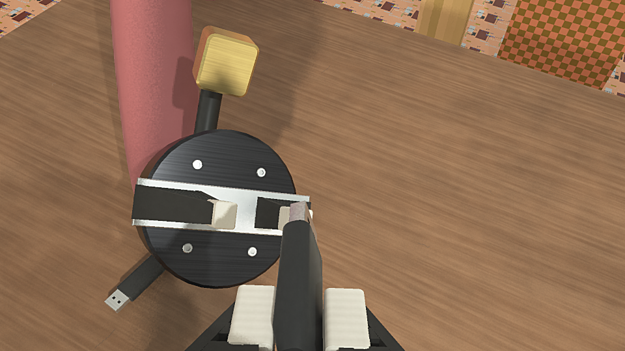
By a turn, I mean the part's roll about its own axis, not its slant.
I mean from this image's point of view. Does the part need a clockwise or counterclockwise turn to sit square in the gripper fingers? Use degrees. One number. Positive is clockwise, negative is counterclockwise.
+18.3
